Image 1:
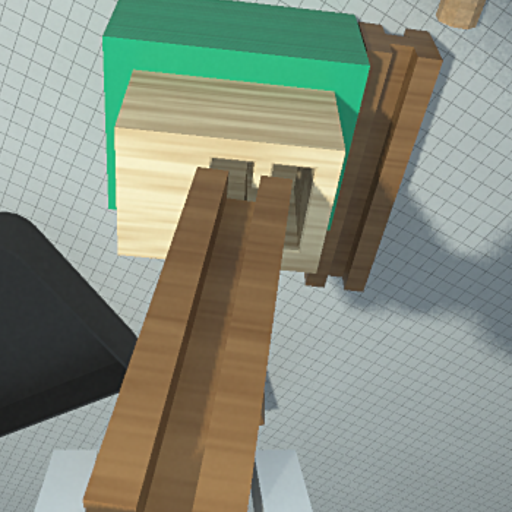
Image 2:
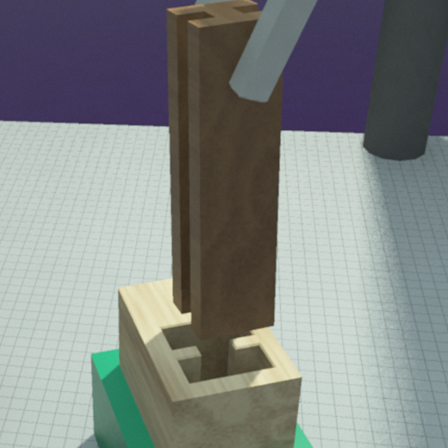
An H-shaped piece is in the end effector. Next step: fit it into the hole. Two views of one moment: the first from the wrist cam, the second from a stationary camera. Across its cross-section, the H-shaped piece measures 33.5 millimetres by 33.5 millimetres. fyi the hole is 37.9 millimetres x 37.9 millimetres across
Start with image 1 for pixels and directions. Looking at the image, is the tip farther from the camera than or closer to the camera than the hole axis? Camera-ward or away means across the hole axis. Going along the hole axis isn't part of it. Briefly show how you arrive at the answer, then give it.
Image 1: tip at (241, 213), hole at (257, 207)
Image 2: tip at (222, 313), hole at (215, 346)
Let g be the gap along the axis, d the offset away from image 1's camera, and s the offset to the right in image 1
s ≈ -6.1 mm
In image 1 it looks 1.9 mm out along the axis: 0.56 g + 0.83 d + 0.02 s = 1.9
In image 2 it looks 14.4 mm out along the axis: 0.77 g - 0.31 d - 0.56 s = 14.4
Solving: g = 12.0 mm, d = -5.7 mm
So: closer

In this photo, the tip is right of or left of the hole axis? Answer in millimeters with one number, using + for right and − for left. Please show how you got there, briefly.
Tip at (241, 213), hole at (257, 207)
Gap along the axis ≈ 12.0 mm
Pushed straight in, it lands at (241, 195)
Its miss has a component of 16.2 px left
Scale that way ≈ 2.63 px/mm
Offset = 16.2 / 2.63 = 6.2 mm
So: -6.2

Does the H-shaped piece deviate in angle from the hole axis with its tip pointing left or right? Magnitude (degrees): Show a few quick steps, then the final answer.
Tip at (241, 213)
50 mm back along its center line: (220, 303)
If it were straight, that would be at (238, 305)
The difference has a component of 17.7 px left
At about 3.22 px/mm, that's 17.7 / 3.22 = 5.5 mm
Its rear end leans asin(5.5 / 50) = 6° that way, so its tip points right
So: 6° right

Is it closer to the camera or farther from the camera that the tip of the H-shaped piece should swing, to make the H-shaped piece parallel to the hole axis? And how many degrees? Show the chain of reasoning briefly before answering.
Tip at (241, 213)
50 mm back along its center line: (220, 303)
If it were straight, that would be at (238, 305)
The difference has a component of 1.4 px closer to the camera
At about 2.39 px/mm, that's 1.4 / 2.39 = 0.6 mm
Its rear end leans asin(0.6 / 50) = 1° that way, so its tip points farther from the camera
So: 1° closer

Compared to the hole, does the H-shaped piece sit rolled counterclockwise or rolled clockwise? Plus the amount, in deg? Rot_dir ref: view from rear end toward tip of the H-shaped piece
2° counterclockwise

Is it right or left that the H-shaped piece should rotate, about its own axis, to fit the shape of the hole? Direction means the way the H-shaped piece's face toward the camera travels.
right

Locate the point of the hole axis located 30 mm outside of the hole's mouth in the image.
(257, 256)

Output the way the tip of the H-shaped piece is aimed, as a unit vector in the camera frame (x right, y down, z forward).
[0.13, -0.68, 0.73]

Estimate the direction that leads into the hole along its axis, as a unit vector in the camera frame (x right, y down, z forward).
[0.03, -0.69, 0.72]

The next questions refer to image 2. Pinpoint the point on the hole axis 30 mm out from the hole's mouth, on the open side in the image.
(218, 291)

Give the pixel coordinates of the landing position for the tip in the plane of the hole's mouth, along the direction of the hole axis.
(220, 335)
